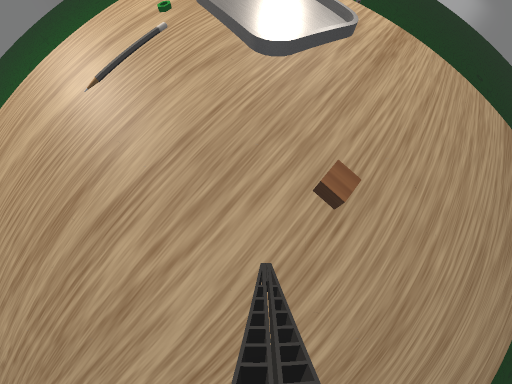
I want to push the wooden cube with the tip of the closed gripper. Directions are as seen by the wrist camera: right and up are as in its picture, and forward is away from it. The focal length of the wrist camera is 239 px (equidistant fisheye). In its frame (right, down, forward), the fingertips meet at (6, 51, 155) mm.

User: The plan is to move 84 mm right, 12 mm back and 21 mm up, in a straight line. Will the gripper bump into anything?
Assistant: No.

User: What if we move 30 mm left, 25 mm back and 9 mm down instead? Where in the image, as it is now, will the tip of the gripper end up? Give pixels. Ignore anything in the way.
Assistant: (215, 295)

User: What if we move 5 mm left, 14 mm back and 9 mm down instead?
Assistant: (258, 289)

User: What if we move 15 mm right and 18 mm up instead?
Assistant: (288, 242)

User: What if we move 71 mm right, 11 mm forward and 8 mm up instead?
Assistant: (359, 249)
